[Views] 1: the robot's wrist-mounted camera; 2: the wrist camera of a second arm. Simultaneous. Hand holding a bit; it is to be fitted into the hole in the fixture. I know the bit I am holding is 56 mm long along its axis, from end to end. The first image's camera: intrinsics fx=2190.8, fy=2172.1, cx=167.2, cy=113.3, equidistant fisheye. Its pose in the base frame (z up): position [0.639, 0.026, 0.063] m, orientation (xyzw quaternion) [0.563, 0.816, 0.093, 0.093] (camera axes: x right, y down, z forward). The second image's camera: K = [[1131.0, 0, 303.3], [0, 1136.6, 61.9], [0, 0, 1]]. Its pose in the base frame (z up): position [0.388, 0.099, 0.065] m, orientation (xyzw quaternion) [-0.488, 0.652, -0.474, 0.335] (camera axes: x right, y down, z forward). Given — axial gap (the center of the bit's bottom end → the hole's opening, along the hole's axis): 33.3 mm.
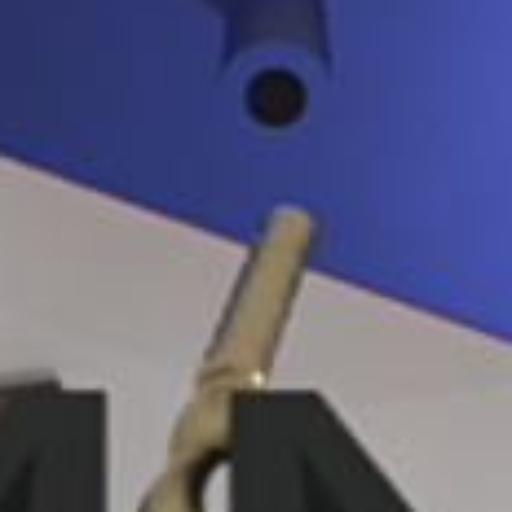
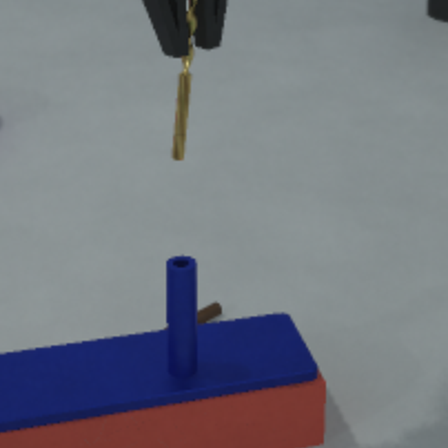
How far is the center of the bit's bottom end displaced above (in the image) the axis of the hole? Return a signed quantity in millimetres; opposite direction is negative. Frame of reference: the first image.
-0.1

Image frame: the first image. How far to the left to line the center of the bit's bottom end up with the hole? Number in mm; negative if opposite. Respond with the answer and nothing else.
0.8

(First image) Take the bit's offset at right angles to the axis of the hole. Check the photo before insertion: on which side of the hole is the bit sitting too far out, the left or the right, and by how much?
The right, 0.8 mm

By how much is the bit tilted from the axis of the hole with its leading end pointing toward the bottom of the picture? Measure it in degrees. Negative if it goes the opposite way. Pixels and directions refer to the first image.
-1

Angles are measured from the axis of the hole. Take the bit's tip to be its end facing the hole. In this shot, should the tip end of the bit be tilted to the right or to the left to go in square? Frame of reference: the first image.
It should be tilted to the left.

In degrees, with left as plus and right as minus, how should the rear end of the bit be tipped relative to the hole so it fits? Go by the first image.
-7°

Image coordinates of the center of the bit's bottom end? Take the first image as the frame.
[288, 231]

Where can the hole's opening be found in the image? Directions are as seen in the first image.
[275, 97]

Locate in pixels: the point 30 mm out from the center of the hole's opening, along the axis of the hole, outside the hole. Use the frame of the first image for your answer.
[275, 214]

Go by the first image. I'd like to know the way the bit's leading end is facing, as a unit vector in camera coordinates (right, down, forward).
[0.18, -0.27, 0.95]

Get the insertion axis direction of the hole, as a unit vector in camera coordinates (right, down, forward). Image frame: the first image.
[0.05, -0.26, 0.97]

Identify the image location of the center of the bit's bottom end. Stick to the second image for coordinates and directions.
[177, 159]

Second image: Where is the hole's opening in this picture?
[181, 263]

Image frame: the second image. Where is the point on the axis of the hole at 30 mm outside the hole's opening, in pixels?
[180, 169]

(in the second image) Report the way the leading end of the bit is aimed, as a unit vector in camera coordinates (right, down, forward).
[-0.11, 0.97, 0.23]

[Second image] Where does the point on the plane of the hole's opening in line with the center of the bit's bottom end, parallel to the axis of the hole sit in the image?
[179, 263]

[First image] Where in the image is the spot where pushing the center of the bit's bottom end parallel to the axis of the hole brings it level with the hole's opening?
[285, 98]

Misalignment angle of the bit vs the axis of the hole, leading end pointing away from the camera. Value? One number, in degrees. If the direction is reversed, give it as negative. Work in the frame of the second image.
-5

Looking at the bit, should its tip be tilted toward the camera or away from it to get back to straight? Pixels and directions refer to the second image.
away
